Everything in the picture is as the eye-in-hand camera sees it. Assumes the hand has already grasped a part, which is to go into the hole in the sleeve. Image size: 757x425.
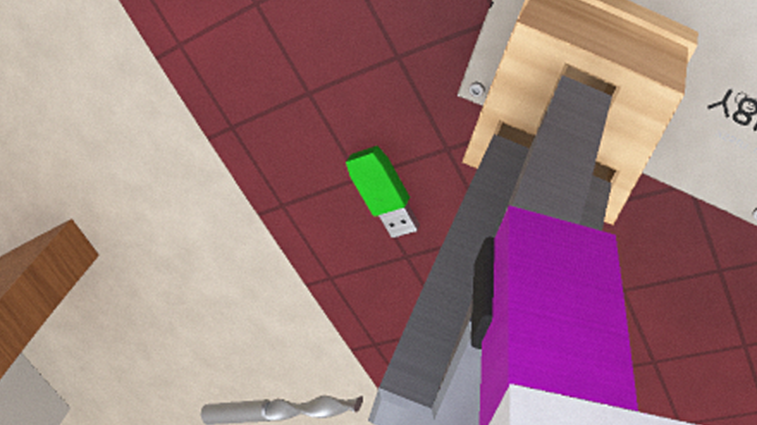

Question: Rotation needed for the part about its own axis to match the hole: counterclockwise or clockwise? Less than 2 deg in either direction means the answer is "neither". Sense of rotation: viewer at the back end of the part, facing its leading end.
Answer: neither

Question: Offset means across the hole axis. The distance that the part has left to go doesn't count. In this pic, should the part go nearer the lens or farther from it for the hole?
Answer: Farther

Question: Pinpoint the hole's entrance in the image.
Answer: (567, 129)

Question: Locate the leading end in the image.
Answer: (563, 136)

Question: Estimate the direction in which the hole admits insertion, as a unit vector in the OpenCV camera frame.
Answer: [0.19, -0.69, 0.70]

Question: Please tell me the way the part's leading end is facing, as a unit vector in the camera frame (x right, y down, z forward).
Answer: [0.19, -0.69, 0.70]

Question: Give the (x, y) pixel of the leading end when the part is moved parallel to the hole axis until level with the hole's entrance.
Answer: (568, 120)

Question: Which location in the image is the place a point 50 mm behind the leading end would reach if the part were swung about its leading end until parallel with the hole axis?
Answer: (526, 248)
